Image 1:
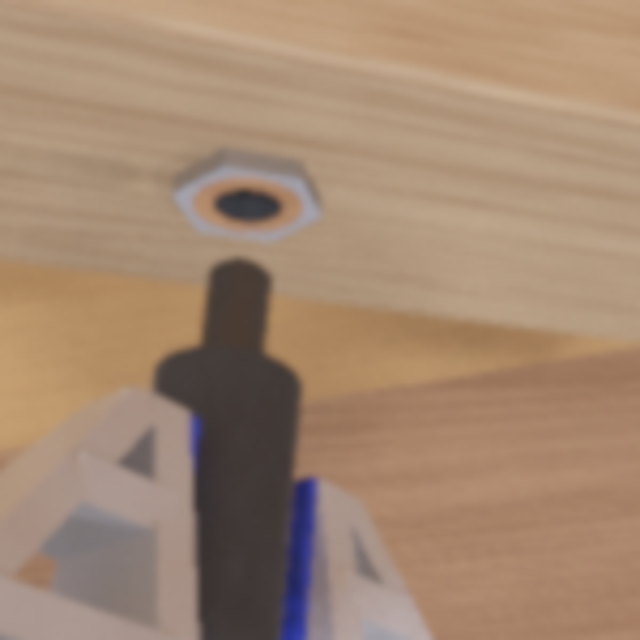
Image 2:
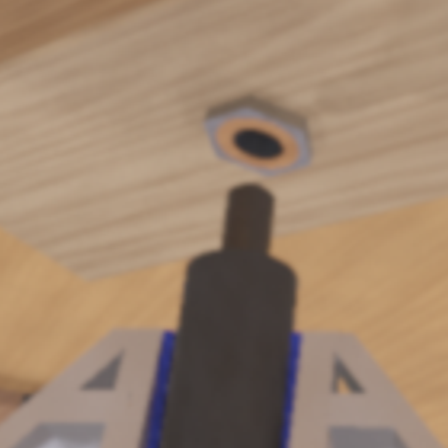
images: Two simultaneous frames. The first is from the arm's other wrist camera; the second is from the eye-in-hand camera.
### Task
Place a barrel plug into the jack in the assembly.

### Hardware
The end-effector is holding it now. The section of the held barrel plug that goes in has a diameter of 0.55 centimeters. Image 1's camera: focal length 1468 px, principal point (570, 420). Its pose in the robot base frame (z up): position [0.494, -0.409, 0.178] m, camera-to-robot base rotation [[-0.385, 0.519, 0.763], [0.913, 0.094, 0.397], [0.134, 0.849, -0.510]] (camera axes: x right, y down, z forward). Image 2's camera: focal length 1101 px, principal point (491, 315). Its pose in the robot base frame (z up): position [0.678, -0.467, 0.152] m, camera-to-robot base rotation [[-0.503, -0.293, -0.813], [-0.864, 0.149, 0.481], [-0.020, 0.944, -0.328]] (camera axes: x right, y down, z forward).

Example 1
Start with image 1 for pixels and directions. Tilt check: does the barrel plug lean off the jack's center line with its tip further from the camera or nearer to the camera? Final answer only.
Further
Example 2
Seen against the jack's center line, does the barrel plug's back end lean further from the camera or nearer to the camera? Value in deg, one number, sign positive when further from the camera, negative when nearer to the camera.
-5
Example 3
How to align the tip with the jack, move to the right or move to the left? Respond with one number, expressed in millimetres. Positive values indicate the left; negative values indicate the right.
0
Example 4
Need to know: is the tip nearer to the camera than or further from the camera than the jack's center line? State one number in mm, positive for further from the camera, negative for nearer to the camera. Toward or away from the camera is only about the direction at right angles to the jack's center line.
0
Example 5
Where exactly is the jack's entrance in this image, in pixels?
(248, 205)
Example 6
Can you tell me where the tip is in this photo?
(241, 269)
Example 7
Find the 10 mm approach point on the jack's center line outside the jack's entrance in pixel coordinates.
(246, 308)
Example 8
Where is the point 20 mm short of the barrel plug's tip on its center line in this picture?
(217, 480)
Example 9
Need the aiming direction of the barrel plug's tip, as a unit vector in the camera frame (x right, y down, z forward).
[-0.01, -0.89, 0.46]
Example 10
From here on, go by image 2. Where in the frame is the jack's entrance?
(258, 144)
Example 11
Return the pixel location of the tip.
(252, 191)
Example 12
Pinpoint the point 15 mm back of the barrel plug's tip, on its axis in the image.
(238, 309)
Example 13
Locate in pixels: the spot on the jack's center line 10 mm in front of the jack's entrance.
(239, 216)
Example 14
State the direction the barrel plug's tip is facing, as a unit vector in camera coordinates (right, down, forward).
[-0.01, -0.89, 0.46]
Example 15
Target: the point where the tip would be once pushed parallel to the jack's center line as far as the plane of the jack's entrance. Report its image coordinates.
(263, 144)
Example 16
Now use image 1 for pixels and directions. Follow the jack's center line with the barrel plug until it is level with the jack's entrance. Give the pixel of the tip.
(242, 202)
